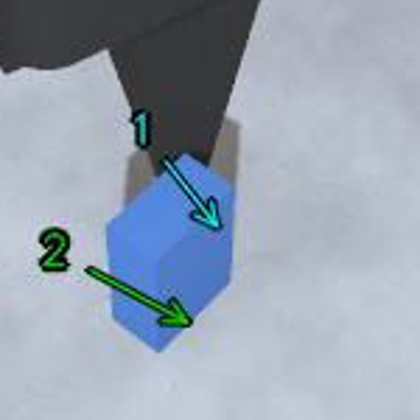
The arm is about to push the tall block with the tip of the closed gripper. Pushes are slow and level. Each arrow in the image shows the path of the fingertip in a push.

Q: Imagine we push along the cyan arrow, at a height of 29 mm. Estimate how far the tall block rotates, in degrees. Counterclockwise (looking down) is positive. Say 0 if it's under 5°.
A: -43
